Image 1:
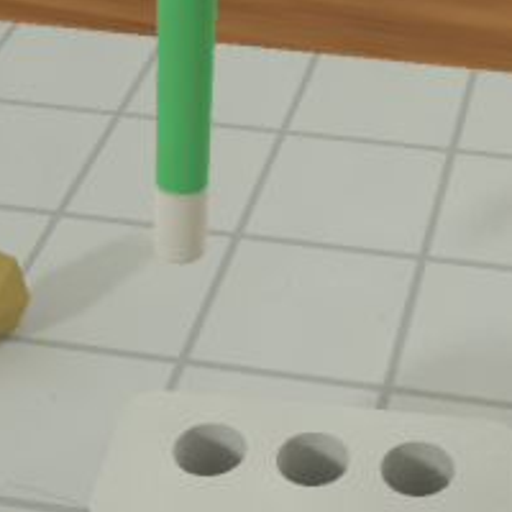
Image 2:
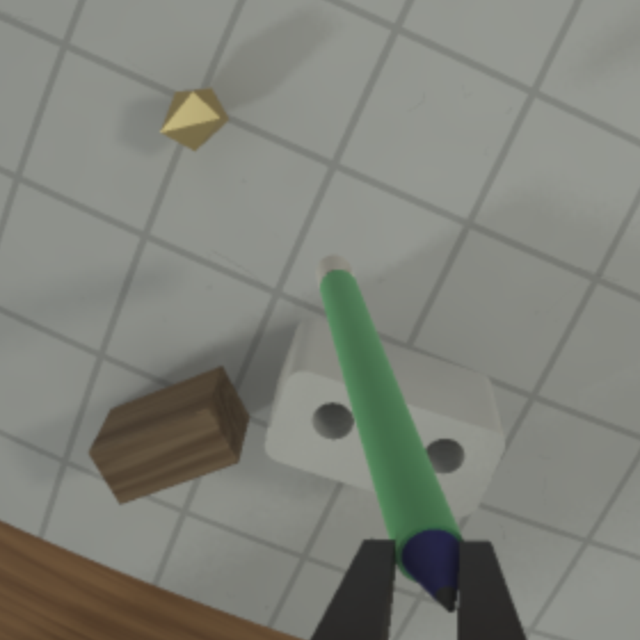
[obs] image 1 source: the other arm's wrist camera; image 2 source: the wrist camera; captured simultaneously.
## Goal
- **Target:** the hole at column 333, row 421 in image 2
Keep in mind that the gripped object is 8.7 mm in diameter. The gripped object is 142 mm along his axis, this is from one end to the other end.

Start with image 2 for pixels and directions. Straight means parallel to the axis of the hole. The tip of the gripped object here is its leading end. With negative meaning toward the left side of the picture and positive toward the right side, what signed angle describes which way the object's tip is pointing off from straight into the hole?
-7°

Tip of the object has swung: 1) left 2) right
1

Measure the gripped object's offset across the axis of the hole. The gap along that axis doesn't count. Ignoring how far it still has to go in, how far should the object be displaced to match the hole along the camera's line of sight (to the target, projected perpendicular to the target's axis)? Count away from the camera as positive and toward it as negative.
+43 mm

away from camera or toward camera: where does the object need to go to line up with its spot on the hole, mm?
away from camera, 43 mm

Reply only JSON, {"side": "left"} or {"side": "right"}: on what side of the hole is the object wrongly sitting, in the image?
{"side": "left"}

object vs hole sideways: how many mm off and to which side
4 mm, left

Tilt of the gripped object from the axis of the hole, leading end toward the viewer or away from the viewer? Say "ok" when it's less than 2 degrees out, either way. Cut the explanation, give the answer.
Away
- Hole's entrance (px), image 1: (209, 449)
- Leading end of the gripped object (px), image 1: (179, 253)
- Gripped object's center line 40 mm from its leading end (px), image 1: (186, 33)
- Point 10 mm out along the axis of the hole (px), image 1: (203, 401)
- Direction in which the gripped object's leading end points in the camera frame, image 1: [-0.12, 0.78, 0.62]
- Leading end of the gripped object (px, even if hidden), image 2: (333, 271)
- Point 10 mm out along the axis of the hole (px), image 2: (331, 439)
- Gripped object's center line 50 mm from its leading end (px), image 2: (355, 339)
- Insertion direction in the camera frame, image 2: [-0.09, -0.25, 0.96]
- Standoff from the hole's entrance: 4 mm
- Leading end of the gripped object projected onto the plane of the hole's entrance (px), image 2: (334, 266)
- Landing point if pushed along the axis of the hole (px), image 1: (182, 270)
